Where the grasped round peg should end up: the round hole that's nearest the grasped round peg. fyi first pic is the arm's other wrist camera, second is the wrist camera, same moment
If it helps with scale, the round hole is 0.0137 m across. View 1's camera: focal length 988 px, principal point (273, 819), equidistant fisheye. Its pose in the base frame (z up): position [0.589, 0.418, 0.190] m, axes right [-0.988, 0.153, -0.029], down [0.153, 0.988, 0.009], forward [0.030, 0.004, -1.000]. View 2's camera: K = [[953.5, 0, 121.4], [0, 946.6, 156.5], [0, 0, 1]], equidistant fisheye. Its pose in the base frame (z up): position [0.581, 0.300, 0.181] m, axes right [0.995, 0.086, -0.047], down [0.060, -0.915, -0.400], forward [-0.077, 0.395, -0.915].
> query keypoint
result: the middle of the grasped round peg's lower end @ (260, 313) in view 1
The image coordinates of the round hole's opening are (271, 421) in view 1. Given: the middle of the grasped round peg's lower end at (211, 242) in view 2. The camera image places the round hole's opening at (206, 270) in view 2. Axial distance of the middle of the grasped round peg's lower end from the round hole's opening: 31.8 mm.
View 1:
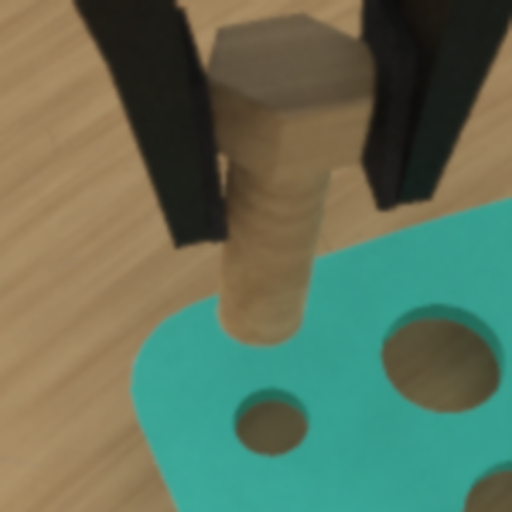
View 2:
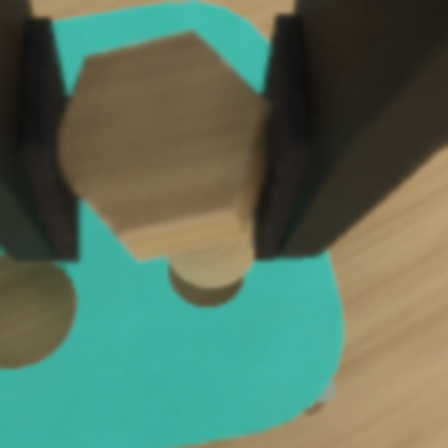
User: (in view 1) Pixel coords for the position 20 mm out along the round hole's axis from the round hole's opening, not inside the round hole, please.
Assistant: (267, 375)

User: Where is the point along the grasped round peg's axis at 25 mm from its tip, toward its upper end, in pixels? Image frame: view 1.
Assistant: (274, 204)

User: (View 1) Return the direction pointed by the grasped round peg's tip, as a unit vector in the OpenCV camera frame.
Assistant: [-0.08, 0.13, 0.99]

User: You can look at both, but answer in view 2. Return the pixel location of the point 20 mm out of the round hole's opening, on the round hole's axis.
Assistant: (211, 233)

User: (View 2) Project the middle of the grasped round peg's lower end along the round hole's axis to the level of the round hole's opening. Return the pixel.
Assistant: (204, 300)

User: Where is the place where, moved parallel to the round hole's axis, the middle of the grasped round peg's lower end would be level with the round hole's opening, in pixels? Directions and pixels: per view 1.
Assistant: (267, 395)

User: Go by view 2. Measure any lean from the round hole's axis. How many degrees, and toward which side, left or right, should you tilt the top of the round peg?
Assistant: 7 degrees, right

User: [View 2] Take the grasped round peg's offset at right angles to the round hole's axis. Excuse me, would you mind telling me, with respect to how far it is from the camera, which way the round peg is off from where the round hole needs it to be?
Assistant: Too near the camera

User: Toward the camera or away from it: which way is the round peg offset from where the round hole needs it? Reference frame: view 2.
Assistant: Toward

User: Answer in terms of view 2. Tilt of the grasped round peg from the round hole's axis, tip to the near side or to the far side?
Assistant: Far side

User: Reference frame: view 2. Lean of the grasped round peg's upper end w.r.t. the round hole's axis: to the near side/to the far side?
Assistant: Near side
